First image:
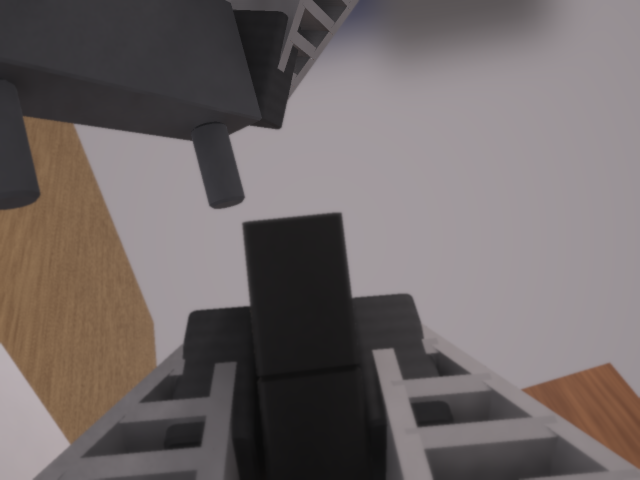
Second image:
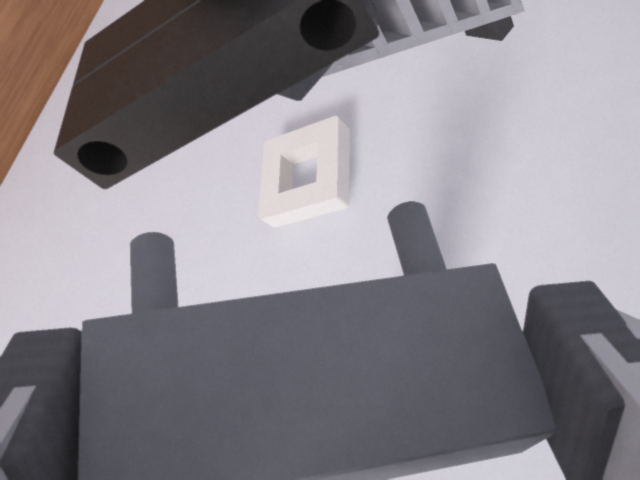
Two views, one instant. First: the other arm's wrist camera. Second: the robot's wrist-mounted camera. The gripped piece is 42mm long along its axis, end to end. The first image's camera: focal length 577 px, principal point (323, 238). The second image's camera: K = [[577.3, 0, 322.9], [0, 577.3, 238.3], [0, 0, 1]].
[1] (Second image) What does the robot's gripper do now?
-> Tilt the gripped piece's tail end 6.6° left and 6.1° to the near side, pivoting on its leading end. Roll it 34.3° counterclockwise, as seen from its tail end. Move the gripped piece 12.5 mm left and 19.2 mm to the near side. Then guide it straight in.
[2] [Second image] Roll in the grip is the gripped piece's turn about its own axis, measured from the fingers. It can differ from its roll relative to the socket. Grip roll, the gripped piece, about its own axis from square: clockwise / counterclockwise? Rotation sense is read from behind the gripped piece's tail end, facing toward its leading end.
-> Clockwise
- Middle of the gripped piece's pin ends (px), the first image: (142, 204)
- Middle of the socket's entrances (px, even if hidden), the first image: (289, 248)
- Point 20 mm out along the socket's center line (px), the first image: (276, 128)
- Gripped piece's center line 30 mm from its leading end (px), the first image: (99, 32)
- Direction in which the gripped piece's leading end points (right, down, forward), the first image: [0.26, 0.96, -0.09]
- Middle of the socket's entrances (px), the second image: (205, 98)
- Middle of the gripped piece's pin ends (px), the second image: (283, 225)
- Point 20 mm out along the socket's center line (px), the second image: (199, 193)
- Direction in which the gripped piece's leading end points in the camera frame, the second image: [-0.19, -0.84, 0.50]
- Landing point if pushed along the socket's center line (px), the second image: (280, 183)
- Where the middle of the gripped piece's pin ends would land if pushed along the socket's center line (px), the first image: (146, 264)
